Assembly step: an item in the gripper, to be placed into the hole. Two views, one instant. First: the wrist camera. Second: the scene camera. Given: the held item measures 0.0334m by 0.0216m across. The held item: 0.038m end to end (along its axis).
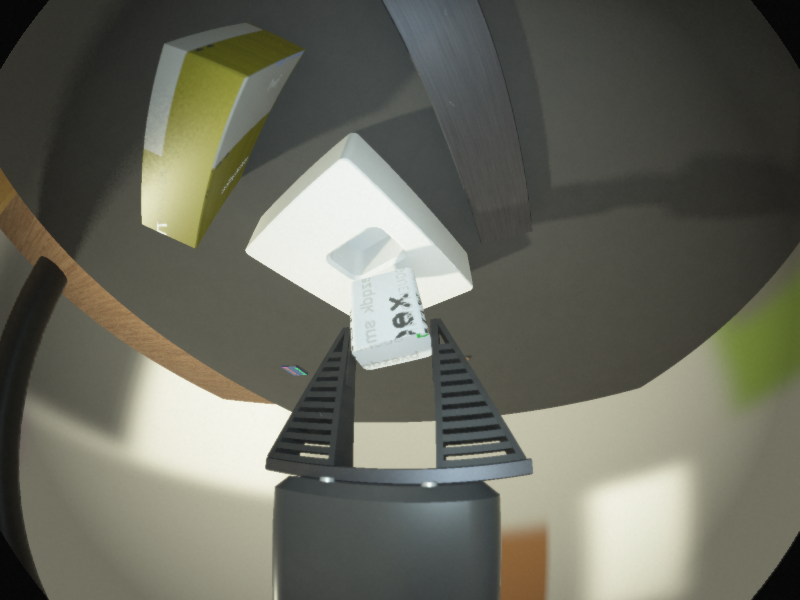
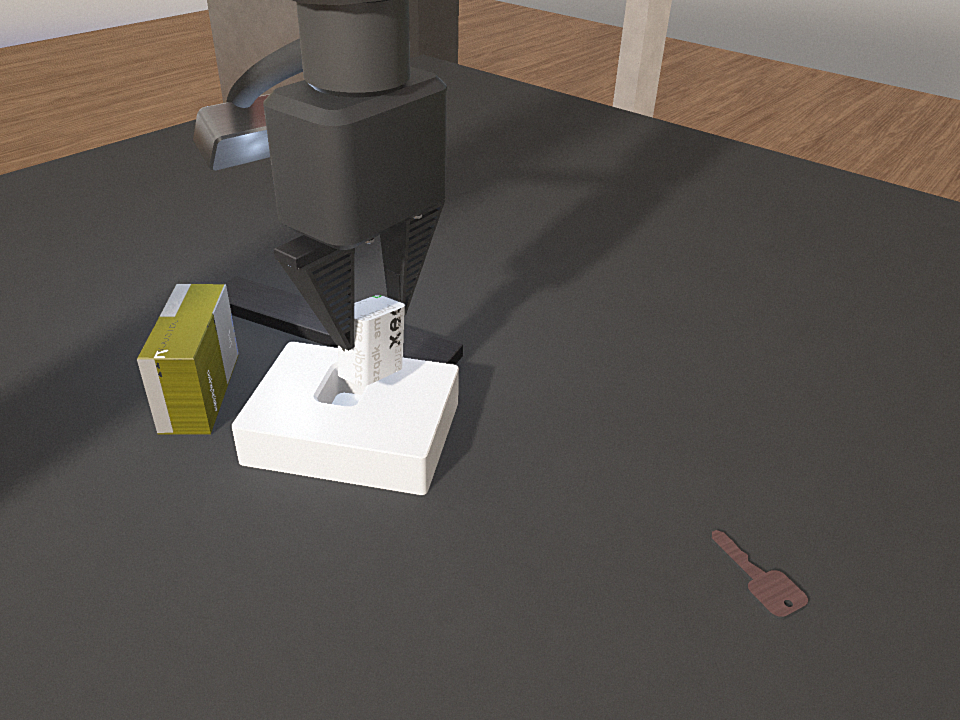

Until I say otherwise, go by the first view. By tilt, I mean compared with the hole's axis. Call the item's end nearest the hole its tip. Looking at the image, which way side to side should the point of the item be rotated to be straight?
Right
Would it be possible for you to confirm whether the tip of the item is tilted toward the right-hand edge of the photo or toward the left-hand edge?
It is tilted toward the left-hand edge.
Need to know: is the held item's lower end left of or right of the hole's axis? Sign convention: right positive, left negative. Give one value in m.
0.011
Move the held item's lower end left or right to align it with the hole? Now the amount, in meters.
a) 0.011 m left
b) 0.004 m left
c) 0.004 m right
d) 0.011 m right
a
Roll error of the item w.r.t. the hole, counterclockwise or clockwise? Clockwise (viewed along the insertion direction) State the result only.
Clockwise
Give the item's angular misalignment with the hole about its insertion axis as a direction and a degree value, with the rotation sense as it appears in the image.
clockwise 26 deg
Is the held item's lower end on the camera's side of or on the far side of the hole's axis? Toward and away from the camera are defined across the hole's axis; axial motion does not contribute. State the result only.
Far side
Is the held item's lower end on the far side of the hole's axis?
Yes
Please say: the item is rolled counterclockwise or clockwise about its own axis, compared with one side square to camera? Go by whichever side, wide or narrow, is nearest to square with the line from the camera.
Counterclockwise
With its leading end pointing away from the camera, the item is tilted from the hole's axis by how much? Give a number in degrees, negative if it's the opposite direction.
7
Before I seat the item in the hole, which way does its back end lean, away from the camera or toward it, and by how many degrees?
Toward the camera, by 7 degrees.
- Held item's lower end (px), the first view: (384, 288)
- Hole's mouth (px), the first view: (365, 256)
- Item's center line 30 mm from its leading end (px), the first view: (391, 337)
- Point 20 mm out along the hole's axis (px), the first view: (361, 288)
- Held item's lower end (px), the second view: (370, 371)
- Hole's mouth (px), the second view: (344, 383)
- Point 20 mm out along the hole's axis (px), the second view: (342, 354)
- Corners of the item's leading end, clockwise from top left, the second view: (334, 374), (377, 355), (405, 367), (363, 387)
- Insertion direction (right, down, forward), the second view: [-0.03, 0.81, 0.59]
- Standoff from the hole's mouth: 0.011 m
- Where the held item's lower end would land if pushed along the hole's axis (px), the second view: (371, 387)
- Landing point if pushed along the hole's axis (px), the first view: (385, 271)
